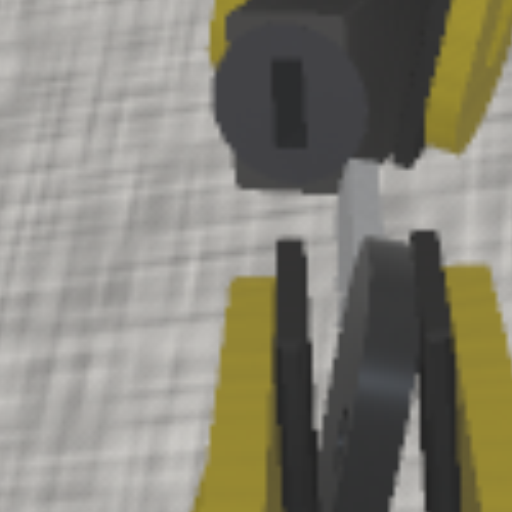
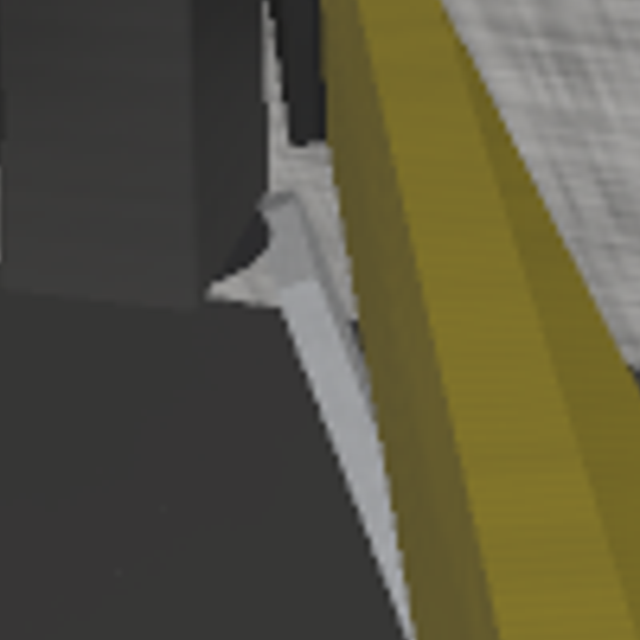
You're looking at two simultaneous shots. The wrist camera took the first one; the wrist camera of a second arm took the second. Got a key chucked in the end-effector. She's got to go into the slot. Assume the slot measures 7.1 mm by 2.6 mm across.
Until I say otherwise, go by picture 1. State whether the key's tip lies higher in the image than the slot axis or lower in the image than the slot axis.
Lower

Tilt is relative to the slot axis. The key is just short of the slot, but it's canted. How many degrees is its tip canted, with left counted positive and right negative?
+20°

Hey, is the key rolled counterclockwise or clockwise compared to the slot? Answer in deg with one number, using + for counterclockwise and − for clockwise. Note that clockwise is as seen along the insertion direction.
-14

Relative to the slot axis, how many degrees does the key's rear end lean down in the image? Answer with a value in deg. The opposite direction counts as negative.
0

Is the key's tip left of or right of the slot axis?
Right

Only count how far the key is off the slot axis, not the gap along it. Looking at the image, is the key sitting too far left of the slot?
No

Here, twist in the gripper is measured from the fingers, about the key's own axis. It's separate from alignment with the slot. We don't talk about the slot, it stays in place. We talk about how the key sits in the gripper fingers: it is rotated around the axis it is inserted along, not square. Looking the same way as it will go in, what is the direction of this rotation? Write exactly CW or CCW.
CW

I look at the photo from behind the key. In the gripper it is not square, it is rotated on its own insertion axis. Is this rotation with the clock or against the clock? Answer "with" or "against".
with
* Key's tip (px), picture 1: (354, 189)
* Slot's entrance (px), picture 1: (289, 103)
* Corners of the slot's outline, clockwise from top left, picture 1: (270, 57), (302, 58), (307, 149), (275, 147)
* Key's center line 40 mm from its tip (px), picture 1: (365, 409)
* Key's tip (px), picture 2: (274, 200)
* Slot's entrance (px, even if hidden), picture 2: (138, 233)
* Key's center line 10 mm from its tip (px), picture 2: (347, 390)
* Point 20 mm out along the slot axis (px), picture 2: (149, 633)
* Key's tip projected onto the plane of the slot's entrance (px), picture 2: (274, 189)
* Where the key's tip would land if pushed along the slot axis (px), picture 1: (356, 186)
